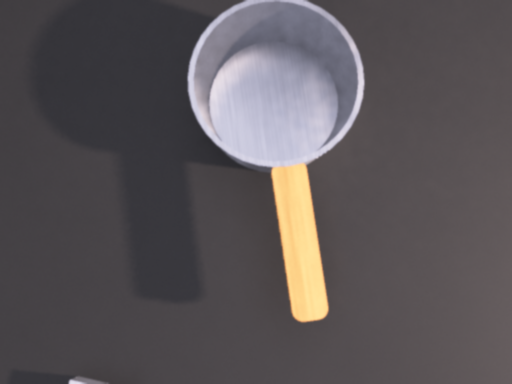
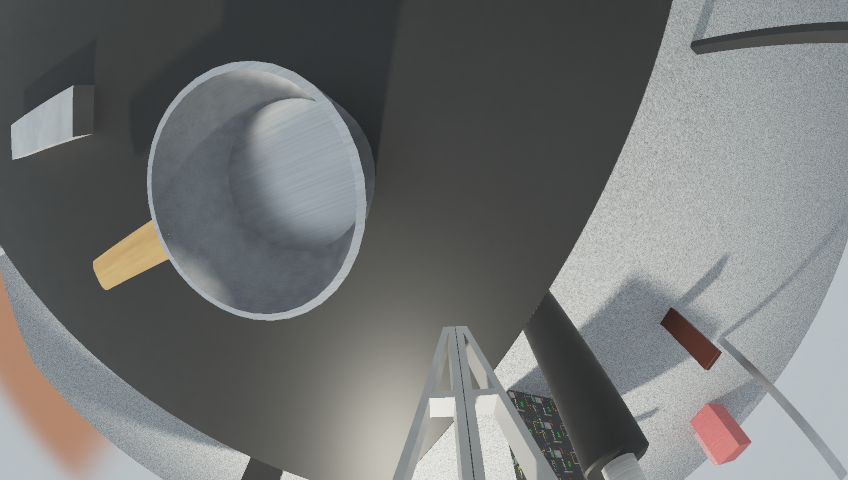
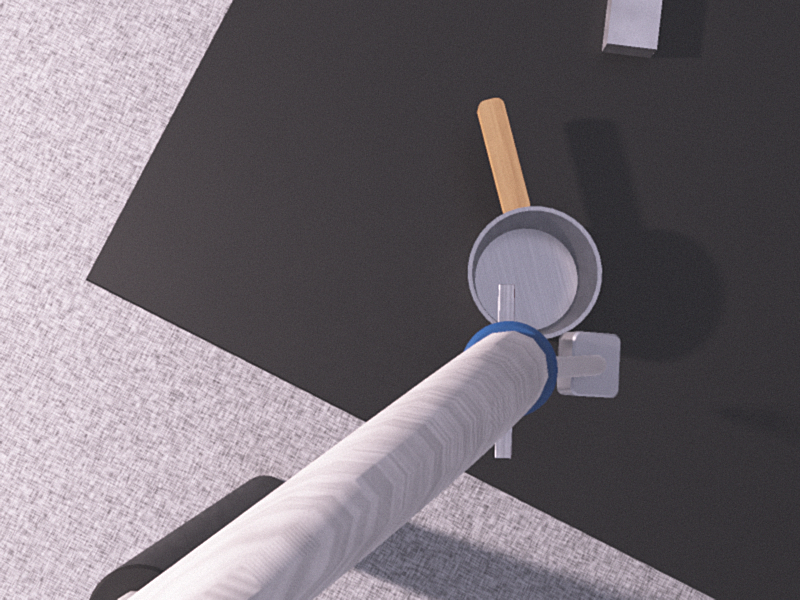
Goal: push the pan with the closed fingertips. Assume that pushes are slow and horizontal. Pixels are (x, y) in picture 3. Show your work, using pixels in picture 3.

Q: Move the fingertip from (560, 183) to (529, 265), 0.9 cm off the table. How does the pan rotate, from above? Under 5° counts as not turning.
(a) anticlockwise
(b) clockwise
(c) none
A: Center of mass: (527, 269)
Looking along the push, its line passes 0.1 cm left of the center of mass.
That leaves almost no lever to turn it.
Answer: c
